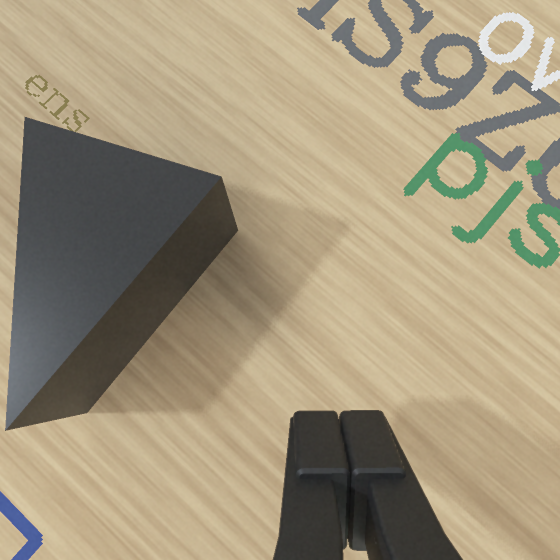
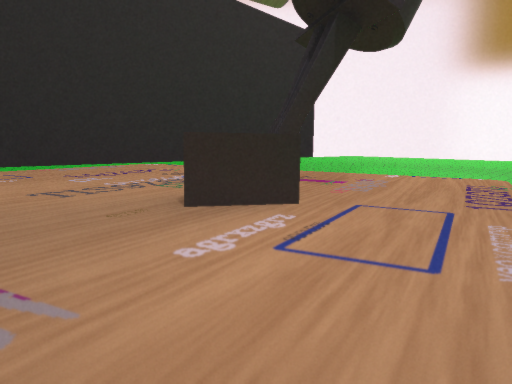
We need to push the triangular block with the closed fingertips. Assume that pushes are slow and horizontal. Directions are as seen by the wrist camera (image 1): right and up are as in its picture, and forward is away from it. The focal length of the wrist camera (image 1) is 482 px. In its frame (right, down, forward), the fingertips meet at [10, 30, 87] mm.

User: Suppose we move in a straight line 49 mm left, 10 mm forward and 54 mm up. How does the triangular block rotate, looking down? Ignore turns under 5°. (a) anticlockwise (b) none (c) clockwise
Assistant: a
